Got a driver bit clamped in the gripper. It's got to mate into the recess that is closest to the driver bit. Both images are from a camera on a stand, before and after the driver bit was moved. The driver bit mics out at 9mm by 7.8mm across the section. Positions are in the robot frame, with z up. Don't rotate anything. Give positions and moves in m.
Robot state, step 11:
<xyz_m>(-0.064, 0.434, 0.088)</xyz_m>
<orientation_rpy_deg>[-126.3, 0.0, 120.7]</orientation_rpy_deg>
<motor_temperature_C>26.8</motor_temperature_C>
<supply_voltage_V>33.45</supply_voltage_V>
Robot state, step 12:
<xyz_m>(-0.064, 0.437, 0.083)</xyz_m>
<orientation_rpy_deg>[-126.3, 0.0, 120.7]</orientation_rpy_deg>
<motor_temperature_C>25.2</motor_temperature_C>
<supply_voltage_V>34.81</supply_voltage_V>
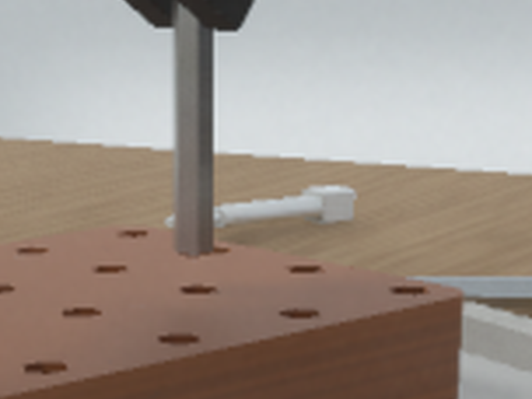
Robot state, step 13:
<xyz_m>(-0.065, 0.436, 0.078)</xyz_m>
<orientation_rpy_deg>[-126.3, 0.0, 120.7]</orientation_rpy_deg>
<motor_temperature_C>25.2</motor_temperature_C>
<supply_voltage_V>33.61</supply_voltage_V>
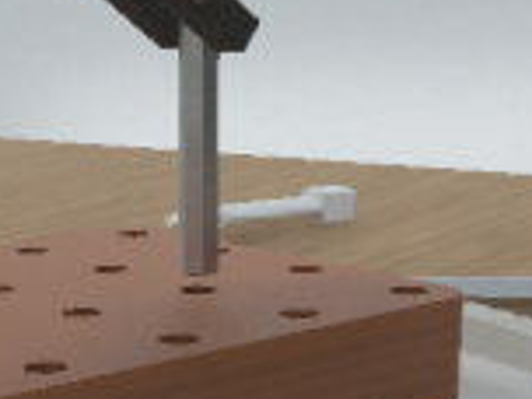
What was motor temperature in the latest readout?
25.2 C
